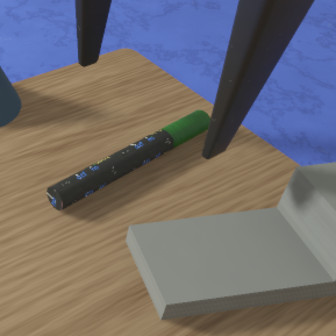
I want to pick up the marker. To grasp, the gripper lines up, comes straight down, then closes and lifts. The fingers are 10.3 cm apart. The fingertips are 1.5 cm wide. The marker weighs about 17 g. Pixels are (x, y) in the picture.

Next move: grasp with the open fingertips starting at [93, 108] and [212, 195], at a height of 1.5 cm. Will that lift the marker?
No
